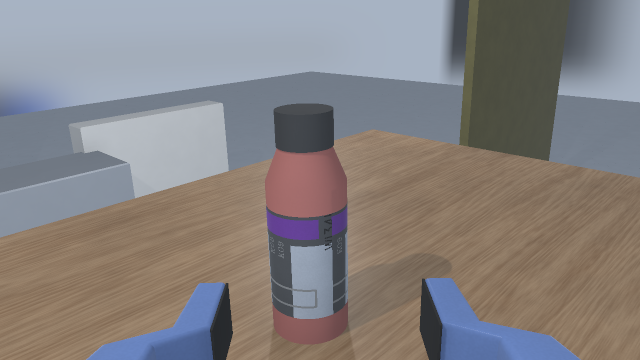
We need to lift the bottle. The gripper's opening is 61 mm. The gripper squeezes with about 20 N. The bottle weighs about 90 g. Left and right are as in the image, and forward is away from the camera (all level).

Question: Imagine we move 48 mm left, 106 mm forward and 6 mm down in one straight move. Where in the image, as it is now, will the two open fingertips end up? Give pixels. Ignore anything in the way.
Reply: (174, 204) and (290, 202)

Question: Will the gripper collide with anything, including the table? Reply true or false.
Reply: true

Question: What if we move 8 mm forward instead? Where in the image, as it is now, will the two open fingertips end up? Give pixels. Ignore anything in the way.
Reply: (234, 294) and (416, 290)

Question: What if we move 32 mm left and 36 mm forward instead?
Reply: (163, 257) and (319, 254)

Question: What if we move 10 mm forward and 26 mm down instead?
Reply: (241, 355) and (412, 352)

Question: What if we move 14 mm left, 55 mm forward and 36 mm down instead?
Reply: (225, 309) and (361, 306)
